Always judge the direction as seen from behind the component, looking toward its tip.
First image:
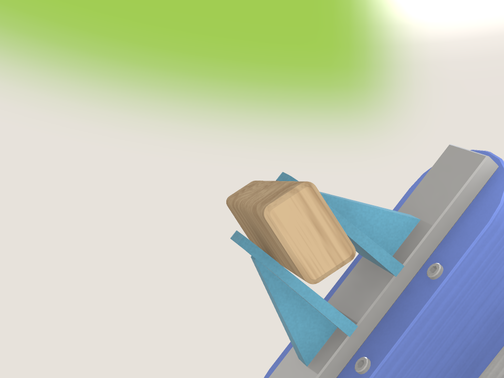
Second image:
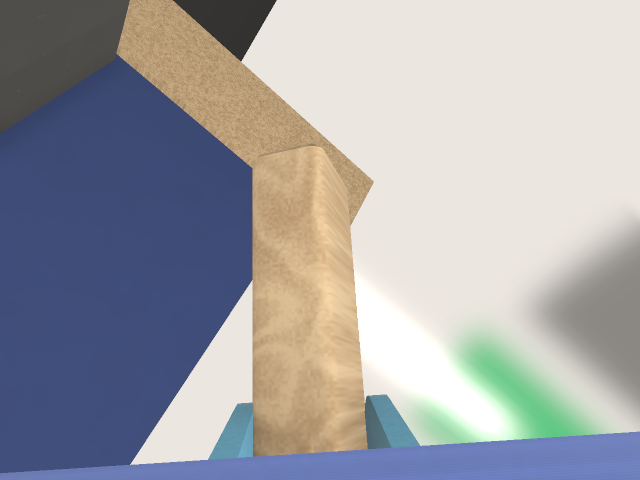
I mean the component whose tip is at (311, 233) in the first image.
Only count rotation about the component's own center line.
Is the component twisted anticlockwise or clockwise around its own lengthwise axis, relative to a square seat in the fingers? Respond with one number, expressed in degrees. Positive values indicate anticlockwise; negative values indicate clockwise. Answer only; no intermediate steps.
18.6
